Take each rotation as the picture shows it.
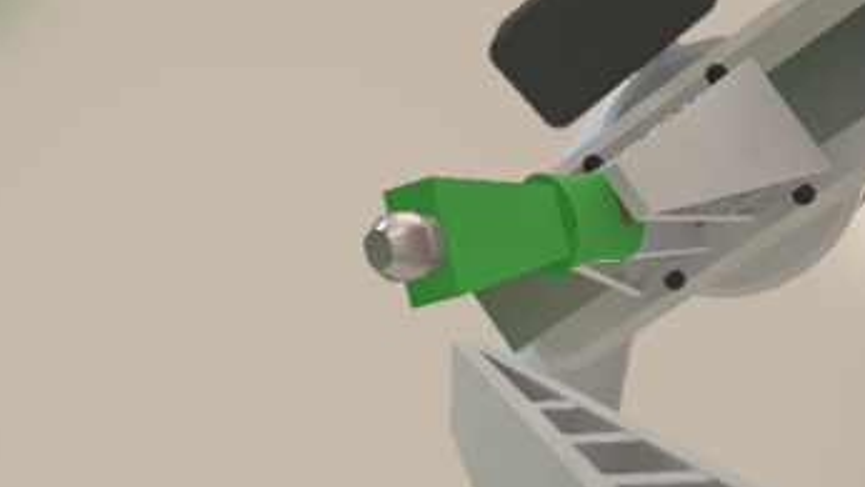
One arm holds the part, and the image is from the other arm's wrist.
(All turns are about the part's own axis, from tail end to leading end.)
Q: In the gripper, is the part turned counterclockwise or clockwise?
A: Clockwise

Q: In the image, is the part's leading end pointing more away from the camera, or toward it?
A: Toward
